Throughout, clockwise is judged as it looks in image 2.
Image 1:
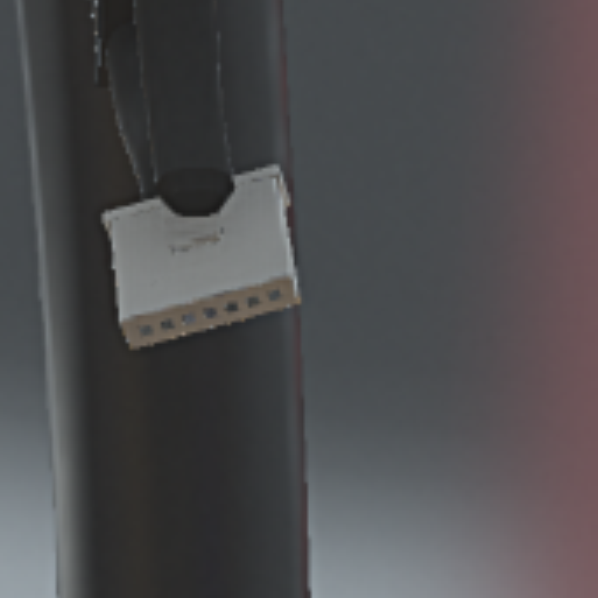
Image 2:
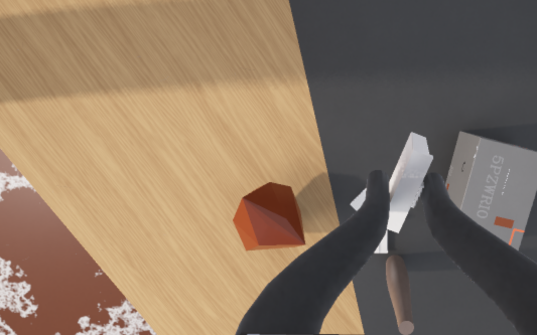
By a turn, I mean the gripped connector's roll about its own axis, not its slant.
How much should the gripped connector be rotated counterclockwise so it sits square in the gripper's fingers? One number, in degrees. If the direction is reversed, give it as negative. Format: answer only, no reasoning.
19

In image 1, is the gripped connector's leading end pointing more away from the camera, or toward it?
toward
